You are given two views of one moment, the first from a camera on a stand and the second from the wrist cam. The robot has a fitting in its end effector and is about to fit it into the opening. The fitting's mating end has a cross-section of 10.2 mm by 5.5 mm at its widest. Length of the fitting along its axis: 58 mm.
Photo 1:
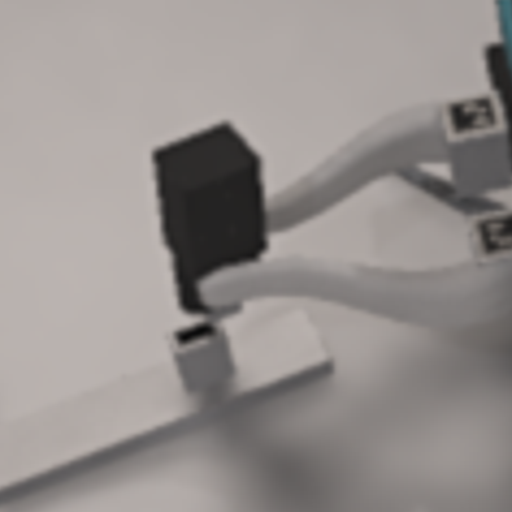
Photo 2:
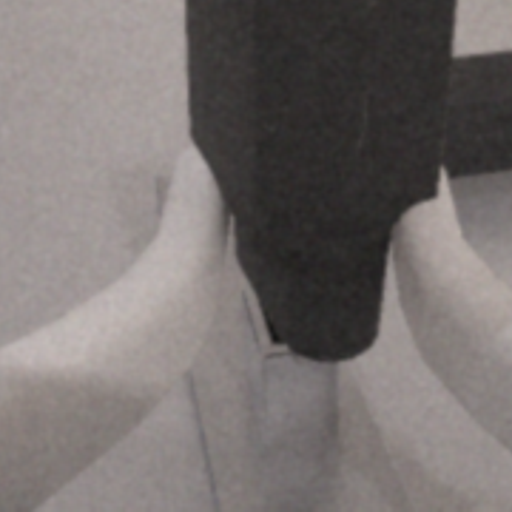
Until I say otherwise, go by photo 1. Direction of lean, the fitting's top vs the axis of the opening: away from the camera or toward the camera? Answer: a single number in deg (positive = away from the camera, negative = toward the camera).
0
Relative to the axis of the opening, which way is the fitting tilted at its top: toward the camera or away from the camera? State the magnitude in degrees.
0°
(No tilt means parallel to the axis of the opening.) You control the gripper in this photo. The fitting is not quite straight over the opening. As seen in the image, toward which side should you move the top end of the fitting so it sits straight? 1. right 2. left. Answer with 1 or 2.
2
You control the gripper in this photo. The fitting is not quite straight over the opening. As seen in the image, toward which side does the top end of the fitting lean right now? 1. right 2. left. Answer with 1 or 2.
1
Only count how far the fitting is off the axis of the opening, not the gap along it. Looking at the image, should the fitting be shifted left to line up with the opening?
Yes
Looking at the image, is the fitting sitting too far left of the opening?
No
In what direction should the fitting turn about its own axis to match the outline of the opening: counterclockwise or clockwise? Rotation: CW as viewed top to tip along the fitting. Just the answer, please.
clockwise
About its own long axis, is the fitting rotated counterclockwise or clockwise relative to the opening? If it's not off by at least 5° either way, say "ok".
counterclockwise
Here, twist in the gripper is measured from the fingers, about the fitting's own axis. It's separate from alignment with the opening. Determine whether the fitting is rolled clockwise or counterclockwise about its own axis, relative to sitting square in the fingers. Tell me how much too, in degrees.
counterclockwise, 23°
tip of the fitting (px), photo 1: (222, 312)
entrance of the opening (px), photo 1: (195, 332)
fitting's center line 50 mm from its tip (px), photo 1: (209, 178)
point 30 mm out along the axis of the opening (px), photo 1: (174, 258)
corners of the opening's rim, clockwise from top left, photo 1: (172, 332), (211, 317), (219, 333), (179, 348)
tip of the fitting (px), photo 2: (302, 333)
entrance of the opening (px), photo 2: (288, 315)
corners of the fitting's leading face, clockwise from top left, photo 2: (266, 312), (306, 302), (340, 354), (297, 366)
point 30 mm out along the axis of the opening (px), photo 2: (286, 116)
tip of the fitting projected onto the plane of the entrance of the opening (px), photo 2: (302, 357)
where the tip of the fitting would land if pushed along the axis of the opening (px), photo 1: (225, 322)
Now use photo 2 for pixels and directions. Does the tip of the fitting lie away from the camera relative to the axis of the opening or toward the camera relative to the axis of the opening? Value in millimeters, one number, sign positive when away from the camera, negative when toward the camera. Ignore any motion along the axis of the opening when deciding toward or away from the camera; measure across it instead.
-8.2
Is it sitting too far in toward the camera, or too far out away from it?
Too far in toward the camera
